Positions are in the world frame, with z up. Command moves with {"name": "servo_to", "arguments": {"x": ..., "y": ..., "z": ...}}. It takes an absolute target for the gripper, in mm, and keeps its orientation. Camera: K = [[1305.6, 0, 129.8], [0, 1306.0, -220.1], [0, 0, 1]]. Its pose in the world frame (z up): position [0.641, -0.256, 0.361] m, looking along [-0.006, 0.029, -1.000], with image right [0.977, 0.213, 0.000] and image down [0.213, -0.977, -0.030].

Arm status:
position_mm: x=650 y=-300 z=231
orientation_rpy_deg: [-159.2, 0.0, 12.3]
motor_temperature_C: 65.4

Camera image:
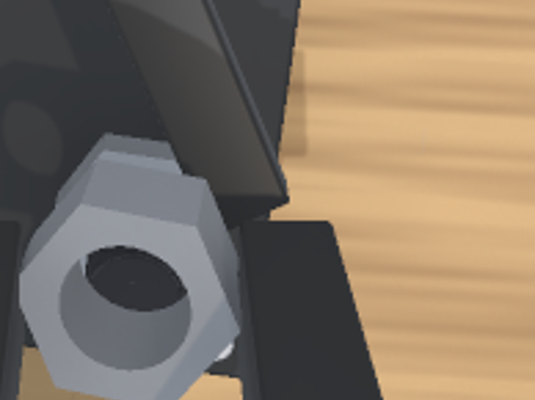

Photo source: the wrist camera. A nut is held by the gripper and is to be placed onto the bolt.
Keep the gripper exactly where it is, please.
{"name": "servo_to", "arguments": {"x": 650, "y": -300, "z": 231}}
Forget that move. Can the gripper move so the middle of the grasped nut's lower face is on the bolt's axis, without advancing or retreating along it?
{"name": "servo_to", "arguments": {"x": 652, "y": -312, "z": 231}}
